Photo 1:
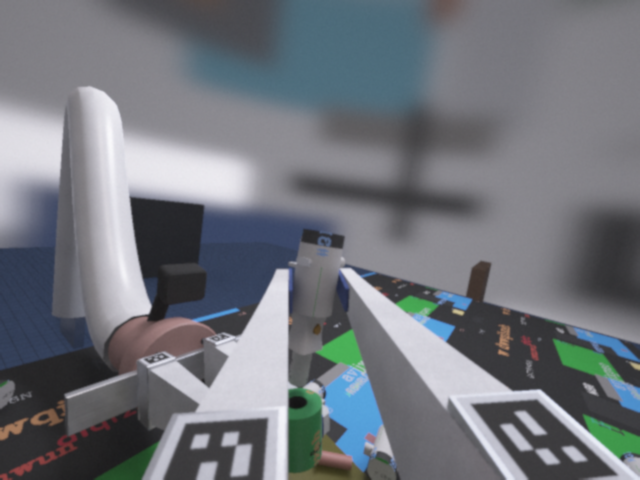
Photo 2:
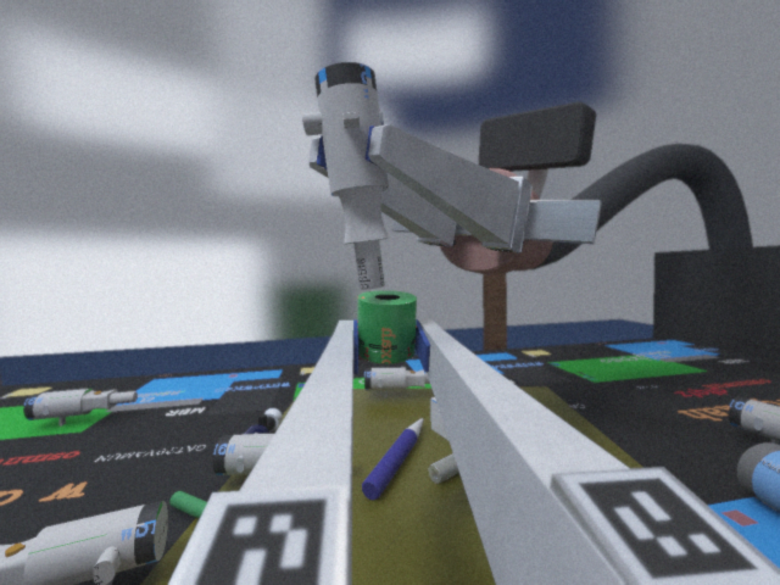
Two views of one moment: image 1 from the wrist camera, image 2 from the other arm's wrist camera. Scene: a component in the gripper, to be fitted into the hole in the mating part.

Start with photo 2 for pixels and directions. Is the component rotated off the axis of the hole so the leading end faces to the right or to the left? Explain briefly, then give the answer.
Leading end at (372, 287)
50 mm back along its center line: (355, 155)
If it were straight, that would be at (373, 151)
The difference has a component of 19.3 px to the left
At about 2.74 px/mm, that's 19.3 / 2.74 = 7.0 mm
Its back end leans asin(7.0 / 50) = 8° that way, so its leading end points to the right
Final answer: Right
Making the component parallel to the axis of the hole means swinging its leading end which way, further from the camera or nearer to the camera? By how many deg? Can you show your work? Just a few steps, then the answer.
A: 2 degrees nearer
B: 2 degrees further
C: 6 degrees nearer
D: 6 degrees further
If it were straight, the component would be seen about 78° from end-on
It's seen about 84° from end-on
Its back end leans 84 - 78 = 6° further from the camera, so its leading end points nearer to the camera
Final answer: D
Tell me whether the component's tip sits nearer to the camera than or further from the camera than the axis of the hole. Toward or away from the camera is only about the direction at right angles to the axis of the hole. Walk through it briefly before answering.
Photo 2: leading end at (372, 287), hole at (387, 297)
Photo 1: leading end at (297, 381), hole at (296, 402)
Let g be the gap along the axis, d the offset away from photo 2's camera, and s the offset to the right in photo 2
s ≈ -6.0 mm
In photo 2 it looks 3.5 mm out along the axis: 0.97 g + 0.24 d + 0.01 s = 3.5
In photo 1 it looks 0.3 mm across the axis (right is positive): 0.67 d - 0.75 s = 0.3
Solving: g = 5.2 mm, d = -6.3 mm
Final answer: Nearer
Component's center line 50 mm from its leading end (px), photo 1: (314, 284)
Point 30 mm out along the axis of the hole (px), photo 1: (296, 339)
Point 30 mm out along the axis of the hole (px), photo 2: (388, 222)
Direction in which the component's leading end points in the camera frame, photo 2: [0.12, 0.99, 0.11]
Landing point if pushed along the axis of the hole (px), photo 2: (372, 300)
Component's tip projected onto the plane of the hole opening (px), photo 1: (297, 391)
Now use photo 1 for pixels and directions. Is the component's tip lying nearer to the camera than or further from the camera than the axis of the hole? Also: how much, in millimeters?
Further, 8.6 mm
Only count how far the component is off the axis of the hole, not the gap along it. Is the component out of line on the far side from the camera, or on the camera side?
On the far side from the camera, 8.6 mm.
